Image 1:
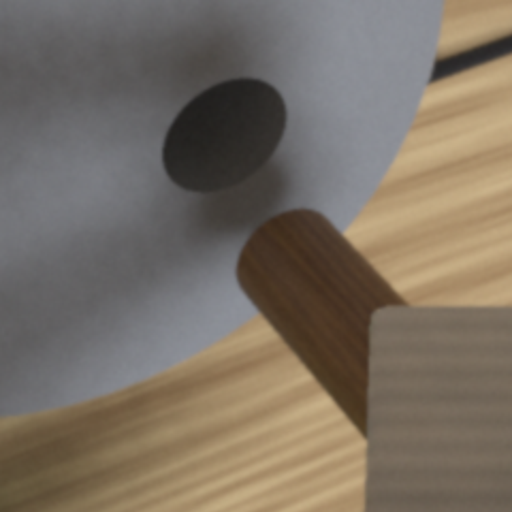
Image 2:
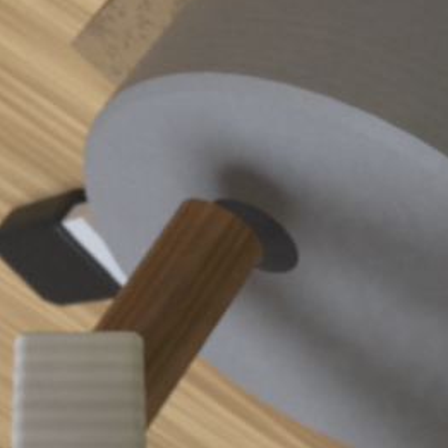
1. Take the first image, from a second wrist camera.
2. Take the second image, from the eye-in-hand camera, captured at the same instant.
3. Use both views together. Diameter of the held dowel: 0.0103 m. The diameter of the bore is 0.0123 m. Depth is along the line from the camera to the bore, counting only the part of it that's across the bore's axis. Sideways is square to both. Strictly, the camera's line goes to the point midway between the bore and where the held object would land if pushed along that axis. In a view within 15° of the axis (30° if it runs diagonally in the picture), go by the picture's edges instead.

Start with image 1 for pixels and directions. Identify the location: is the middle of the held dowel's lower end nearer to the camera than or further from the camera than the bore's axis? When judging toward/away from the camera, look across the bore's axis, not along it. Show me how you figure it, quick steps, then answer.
Image 1: tip at [286, 256], bore at [225, 136]
Image 2: tip at [221, 230], bore at [251, 236]
Let g be the gap along the axis, d the offset away from image 1's camera, and s the offset to the right in image 1
s ≈ -2.5 mm
In image 1 it looks 11.8 mm out along the axis: 0.73 g + 0.68 d + 0.01 s = 11.8
In image 2 it looks 1.2 mm out along the axis: 0.87 g - 0.43 d + 0.25 s = 1.2
Solving: g = 7.0 mm, d = 9.9 mm
=> further
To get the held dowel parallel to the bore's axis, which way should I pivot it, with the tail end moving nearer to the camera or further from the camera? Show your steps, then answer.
Tip at [286, 256]
10 mm back along its center line: [341, 318]
If it were straight, that would be at [342, 327]
The difference has a component of 6.0 px nearer to the camera
At about 6.44 px/mm, that's 6.0 / 6.44 = 0.9 mm
Its tail end leans asin(0.9 / 10) = 5° that way, so its tip points further from the camera
=> further
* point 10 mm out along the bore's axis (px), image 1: [281, 205]
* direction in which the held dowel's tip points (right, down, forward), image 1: [-0.56, -0.57, 0.60]
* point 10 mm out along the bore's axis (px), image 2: [206, 301]
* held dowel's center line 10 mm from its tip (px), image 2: [170, 304]
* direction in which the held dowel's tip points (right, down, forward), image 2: [0.56, -0.79, 0.26]
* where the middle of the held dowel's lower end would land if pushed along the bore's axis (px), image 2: [254, 183]
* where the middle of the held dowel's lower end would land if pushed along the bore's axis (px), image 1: [249, 210]
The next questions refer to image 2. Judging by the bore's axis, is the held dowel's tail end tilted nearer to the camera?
no
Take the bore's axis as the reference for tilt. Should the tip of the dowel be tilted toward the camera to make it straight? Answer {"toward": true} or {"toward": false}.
{"toward": false}
